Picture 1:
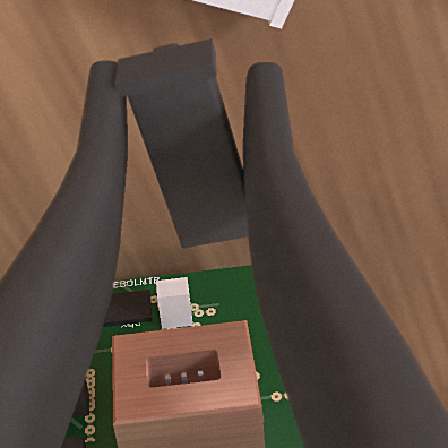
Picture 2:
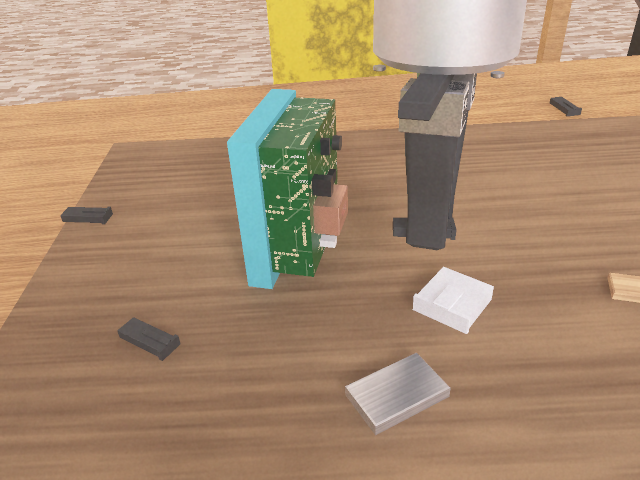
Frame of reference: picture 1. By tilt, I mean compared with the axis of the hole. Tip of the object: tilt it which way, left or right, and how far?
9° to the left

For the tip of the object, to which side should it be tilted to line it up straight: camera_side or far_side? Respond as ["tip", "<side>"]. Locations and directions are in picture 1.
["tip", "far_side"]

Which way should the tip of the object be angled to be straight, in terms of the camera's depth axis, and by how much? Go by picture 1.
Away from the camera, 2°

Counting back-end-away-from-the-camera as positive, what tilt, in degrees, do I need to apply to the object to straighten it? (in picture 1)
-2 degrees

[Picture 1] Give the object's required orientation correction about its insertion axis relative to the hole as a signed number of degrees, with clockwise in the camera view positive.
-5°

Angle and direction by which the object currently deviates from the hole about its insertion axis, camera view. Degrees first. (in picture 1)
5° clockwise

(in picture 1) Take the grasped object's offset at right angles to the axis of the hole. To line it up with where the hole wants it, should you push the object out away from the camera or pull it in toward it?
Pull in

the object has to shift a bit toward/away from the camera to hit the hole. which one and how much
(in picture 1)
toward, 1.8 mm

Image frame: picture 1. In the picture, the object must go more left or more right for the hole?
More left

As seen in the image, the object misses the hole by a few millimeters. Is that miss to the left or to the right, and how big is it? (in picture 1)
To the right, 7.5 mm

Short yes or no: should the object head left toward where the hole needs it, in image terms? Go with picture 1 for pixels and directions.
Yes
